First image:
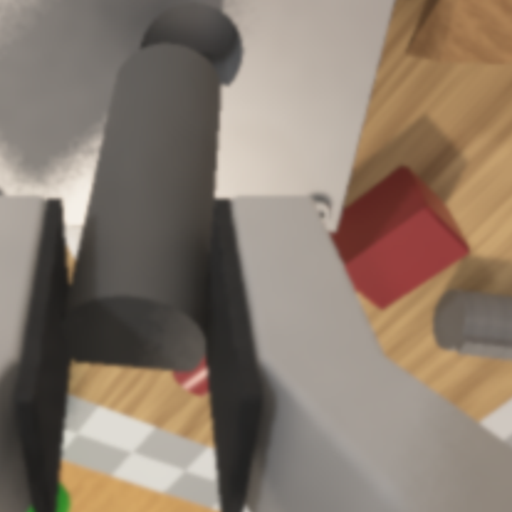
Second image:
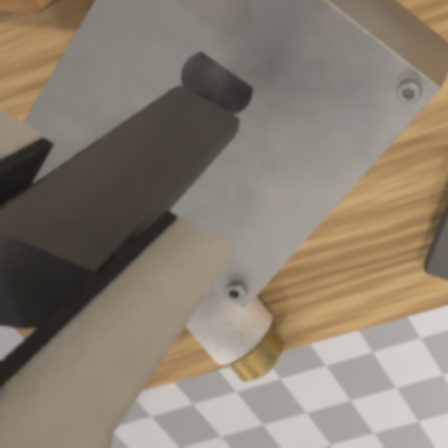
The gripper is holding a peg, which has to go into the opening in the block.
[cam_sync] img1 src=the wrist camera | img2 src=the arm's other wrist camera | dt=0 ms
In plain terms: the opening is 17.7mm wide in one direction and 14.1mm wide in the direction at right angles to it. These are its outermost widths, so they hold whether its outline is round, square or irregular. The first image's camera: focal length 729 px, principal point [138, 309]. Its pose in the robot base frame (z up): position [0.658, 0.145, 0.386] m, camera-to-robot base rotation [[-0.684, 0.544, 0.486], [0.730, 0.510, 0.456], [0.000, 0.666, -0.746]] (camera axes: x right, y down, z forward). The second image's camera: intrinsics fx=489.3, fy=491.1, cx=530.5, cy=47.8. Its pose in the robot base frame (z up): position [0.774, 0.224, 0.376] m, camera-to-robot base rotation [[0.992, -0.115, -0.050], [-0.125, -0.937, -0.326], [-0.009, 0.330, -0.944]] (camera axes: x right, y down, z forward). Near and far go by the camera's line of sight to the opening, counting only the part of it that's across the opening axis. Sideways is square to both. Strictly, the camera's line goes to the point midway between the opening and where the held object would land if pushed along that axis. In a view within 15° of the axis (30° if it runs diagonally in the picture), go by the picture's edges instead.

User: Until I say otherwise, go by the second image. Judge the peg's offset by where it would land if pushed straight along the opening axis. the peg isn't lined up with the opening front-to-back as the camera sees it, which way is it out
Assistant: forward, toward the camera

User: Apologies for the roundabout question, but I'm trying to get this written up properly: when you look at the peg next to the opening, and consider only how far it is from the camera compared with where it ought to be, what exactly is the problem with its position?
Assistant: It's too close to the camera

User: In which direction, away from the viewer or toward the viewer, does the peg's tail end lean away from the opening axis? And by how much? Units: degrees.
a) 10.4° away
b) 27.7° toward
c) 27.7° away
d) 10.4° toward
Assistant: d

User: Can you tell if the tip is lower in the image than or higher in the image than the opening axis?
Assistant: lower

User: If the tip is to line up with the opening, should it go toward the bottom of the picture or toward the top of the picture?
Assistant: up
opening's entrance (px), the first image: [191, 55]
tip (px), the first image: [167, 92]
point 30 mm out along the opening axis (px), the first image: [202, 143]
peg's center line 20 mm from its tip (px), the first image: [155, 175]
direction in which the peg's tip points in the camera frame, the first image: [0.11, -0.77, 0.63]
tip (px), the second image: [198, 118]
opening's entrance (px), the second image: [216, 84]
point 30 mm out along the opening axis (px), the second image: [120, 146]
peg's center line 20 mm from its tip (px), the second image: [148, 162]
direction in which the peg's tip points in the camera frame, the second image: [-0.17, -0.28, 0.95]
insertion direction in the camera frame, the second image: [0.01, -0.33, 0.94]
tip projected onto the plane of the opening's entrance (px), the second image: [233, 93]
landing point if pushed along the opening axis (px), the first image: [165, 57]
